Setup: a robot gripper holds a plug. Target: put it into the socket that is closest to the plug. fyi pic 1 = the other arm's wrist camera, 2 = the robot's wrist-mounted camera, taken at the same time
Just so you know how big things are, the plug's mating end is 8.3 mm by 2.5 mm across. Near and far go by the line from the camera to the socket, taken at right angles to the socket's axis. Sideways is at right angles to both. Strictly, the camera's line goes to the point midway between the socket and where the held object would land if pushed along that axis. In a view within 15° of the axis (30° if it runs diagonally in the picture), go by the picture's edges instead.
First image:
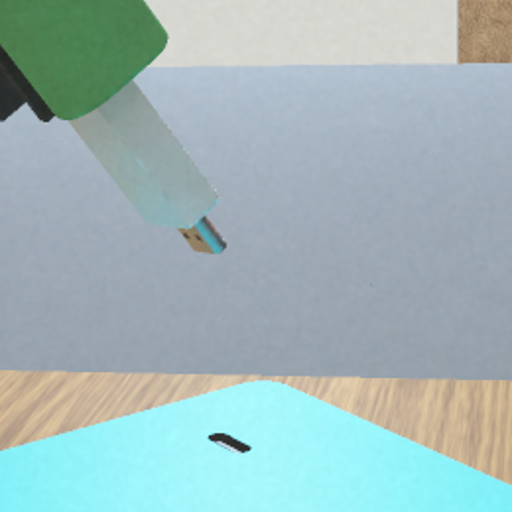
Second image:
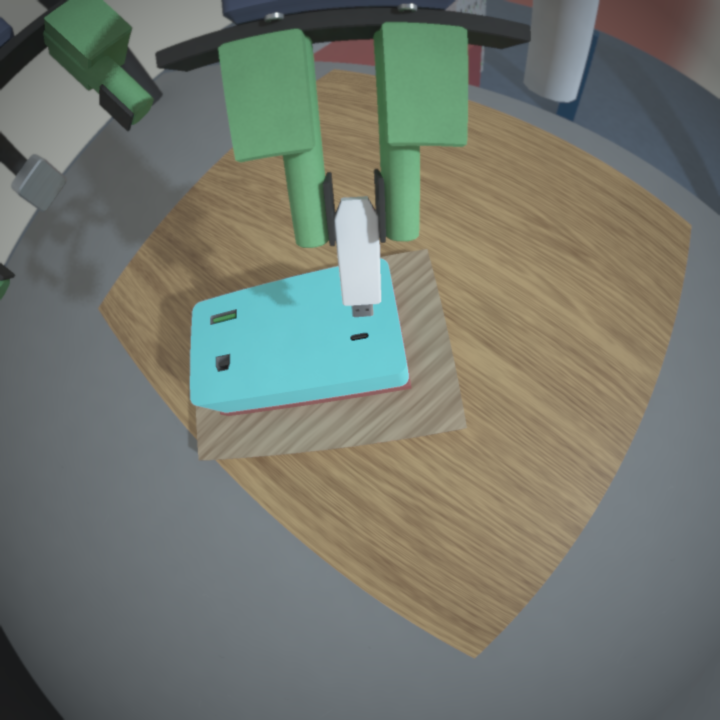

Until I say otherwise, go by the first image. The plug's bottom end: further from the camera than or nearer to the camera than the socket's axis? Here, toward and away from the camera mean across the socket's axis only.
Further
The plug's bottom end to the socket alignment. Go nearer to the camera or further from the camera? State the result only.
Nearer
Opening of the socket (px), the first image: [229, 442]
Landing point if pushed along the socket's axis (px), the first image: [218, 427]
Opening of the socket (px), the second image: [359, 336]
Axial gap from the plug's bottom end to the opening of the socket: 27.8 mm
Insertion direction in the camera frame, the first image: [0.01, 0.97, 0.22]
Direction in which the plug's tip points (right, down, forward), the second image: [0.06, 0.74, 0.67]
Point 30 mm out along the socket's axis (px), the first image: [221, 244]
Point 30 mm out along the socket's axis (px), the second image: [345, 311]
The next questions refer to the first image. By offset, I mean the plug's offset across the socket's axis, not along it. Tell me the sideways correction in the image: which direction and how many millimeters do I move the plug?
Right, 1.5 mm
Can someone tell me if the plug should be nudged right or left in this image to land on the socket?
It should be nudged right.
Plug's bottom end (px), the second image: [362, 315]
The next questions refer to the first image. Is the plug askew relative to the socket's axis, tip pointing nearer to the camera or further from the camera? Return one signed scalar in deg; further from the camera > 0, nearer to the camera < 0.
10
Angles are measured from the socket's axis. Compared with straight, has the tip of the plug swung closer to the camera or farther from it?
farther
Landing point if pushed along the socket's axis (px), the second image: [372, 338]
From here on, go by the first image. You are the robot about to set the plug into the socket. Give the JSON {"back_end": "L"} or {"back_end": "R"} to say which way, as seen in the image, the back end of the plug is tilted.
{"back_end": "L"}
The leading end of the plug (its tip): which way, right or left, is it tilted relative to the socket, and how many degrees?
Right, 32°
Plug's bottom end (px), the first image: [211, 248]
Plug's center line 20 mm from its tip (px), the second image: [359, 268]
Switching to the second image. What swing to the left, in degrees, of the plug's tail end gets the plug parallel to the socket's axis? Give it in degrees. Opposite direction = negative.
17
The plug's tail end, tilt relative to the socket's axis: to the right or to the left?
Right
